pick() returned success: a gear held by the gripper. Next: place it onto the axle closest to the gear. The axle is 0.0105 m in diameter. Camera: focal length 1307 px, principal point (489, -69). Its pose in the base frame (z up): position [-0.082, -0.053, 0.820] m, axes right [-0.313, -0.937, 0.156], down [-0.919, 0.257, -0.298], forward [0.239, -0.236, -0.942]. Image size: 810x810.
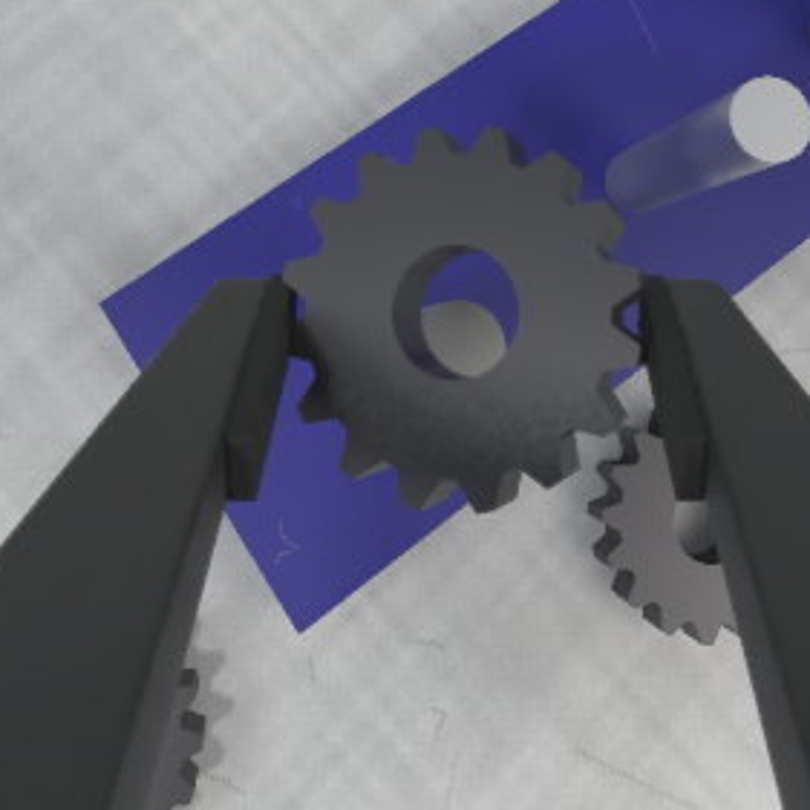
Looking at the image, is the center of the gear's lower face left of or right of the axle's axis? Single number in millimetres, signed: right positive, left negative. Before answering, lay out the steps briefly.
Leading end at (479, 314), axle at (458, 348)
Gap along the axis ≈ 15.7 mm
Pushed straight on, it lands at (458, 317)
Its miss has a component of 0.4 px left
Scale that way ≈ 8.85 px/mm
Offset = 0.4 / 8.85 = 0.0 mm
So: 0.0

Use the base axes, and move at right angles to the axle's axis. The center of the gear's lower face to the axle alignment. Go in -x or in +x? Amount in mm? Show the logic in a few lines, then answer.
Move right ≈ 0.0 mm, along [-0.32, -0.95, 0.00]
Move down in the image ≈ 3.4 mm, along [-0.95, 0.32, 0.00]
x: 0.0 × -0.32 + 3.4 × -0.95 = -3.2 mm
So: -x, 3.2 mm

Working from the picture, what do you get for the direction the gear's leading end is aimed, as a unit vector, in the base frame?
[-0.11, -0.34, -0.93]

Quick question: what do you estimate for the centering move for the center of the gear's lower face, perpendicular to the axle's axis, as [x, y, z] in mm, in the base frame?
[-3.2, 1.0, 0.0]

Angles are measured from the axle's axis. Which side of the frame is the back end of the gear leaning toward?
Left

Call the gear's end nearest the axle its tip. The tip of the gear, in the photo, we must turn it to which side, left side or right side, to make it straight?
left

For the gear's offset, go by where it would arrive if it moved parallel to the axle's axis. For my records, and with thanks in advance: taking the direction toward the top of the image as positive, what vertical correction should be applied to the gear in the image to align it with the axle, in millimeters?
-3.4 mm

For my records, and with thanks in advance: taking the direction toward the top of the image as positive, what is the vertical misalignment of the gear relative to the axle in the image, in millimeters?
+3.4 mm
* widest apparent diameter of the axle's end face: 99 px
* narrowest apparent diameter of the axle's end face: 93 px
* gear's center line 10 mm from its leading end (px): (456, 311)
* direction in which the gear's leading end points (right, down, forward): [0.21, 0.29, 0.93]
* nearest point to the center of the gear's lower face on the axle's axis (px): (479, 349)
